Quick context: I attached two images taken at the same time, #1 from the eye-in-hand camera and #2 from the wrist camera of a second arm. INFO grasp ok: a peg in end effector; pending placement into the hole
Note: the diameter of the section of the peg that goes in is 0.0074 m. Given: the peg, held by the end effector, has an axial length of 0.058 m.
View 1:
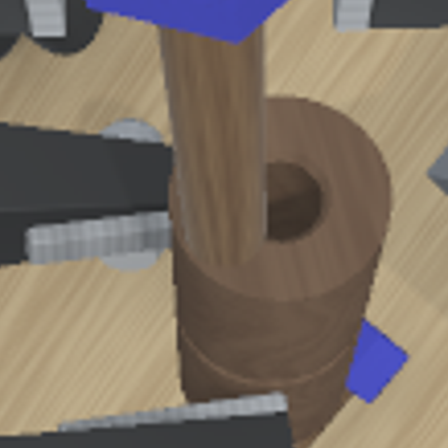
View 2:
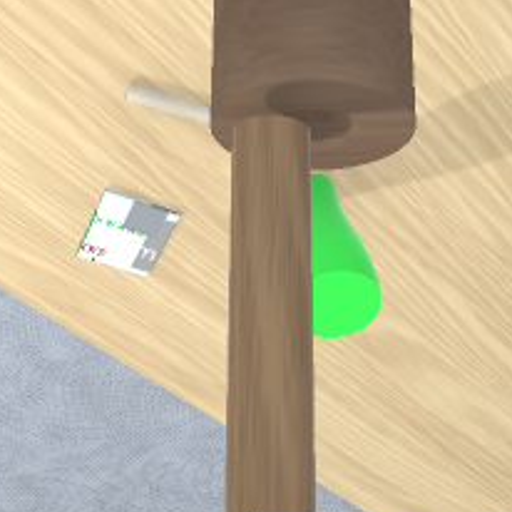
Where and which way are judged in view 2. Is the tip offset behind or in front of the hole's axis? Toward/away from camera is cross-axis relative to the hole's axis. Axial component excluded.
in front
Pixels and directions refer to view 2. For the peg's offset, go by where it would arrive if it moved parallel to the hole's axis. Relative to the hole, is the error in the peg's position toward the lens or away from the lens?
Toward the lens
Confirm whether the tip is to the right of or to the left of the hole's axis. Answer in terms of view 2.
left
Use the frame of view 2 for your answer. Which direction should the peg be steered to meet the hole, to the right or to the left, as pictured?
It should be steered to the right.
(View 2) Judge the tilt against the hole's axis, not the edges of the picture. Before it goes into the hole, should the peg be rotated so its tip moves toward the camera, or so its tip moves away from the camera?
It should be rotated so its tip moves toward the camera.
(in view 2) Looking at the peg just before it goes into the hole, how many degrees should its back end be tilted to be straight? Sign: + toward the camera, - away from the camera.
-2°
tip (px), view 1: (225, 229)
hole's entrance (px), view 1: (280, 196)
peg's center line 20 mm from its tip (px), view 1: (217, 113)
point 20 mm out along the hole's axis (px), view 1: (292, 77)
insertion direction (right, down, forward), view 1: [0.01, 0.20, 0.98]
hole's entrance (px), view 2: (313, 130)
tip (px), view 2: (271, 134)
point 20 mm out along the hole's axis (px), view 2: (315, 322)
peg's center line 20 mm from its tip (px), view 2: (270, 340)
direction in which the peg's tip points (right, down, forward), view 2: [-0.02, -0.94, 0.34]
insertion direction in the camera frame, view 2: [-0.02, -0.95, 0.30]
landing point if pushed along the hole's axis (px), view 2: (271, 103)
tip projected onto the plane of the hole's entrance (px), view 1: (225, 245)
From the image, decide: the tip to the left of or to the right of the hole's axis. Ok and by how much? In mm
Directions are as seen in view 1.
5 mm left
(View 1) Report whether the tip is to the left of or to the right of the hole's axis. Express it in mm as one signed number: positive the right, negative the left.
-5
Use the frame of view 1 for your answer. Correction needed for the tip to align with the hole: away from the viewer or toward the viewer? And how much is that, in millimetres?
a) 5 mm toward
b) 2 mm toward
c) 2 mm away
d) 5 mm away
d
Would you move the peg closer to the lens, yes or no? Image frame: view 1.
No
